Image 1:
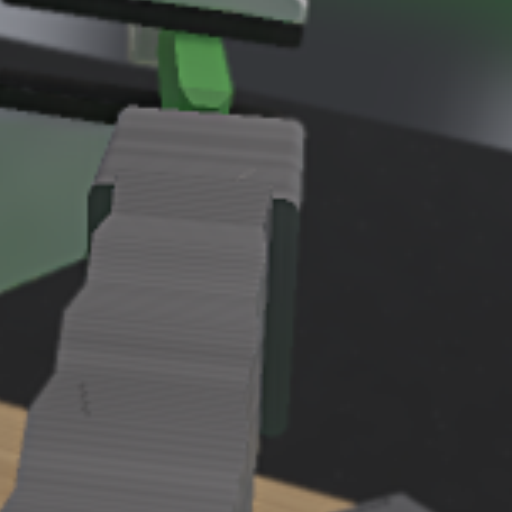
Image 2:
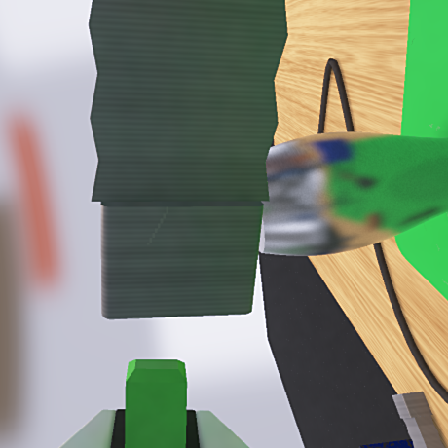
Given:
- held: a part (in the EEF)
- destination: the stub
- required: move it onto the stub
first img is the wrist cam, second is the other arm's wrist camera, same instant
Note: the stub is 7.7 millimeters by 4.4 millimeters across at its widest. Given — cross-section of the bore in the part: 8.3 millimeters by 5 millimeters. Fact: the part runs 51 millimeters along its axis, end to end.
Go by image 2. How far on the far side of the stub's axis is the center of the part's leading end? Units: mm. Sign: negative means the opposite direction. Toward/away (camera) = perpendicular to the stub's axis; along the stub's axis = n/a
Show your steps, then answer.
Image 2: leading end at [171, 286], stub at [156, 364]
Image 1: leading end at [207, 217], stub at [200, 137]
Let g be the gap along the axis, d the offset away from image 2's camera, and s the offset to the right in image 2
s ≈ 1.7 mm
In image 2 it looks 9.0 mm out along the axis: 0.86 g + 0.52 d - 0.01 s = 9.0
In image 1 it looks -0.4 mm across the axis (right is positive): 0.95 d - 0.3 s = -0.4
Solving: g = 10.4 mm, d = 0.1 mm
Final answer: 0.1

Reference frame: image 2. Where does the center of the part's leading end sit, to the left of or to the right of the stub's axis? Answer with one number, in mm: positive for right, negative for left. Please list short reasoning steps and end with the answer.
Leading end at [171, 286], stub at [156, 364]
Gap along the axis ≈ 10.4 mm
Pushed straight on, it lands at [169, 363]
Its miss has a component of 13.2 px right
Scale that way ≈ 7.68 px/mm
Offset = 13.2 / 7.68 = 1.7 mm
Final answer: 1.7

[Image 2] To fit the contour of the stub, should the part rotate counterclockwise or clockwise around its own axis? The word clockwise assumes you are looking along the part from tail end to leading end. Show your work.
Across its leading end, its midline runs from [103, 288] to [236, 284]
Matched to the stub, that would run from [104, 284] to [238, 288]
So it's rolled about 6° counterclockwise
Final answer: clockwise

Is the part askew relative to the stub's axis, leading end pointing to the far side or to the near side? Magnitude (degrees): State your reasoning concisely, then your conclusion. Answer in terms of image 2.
If it were straight, the part would be seen about 69° from end-on
It's seen about 60° from end-on
Its tail end leans 69 - 60 = 9° to the near side, so its leading end points to the far side
Final answer: far side, 9 degrees

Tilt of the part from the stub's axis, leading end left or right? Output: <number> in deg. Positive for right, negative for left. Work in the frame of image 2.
-1

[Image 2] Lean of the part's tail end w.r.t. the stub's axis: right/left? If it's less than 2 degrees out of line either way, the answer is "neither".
neither
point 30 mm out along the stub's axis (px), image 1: [231, 347]
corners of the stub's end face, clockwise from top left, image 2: [136, 359], [177, 359], [178, 369], [134, 368]
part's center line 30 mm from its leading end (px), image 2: [182, 35]
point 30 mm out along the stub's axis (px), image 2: [160, 131]
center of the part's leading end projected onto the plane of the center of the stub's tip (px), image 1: [198, 156]

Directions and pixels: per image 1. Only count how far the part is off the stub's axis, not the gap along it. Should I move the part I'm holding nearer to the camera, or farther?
I should move it nearer.

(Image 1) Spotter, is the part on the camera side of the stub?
No
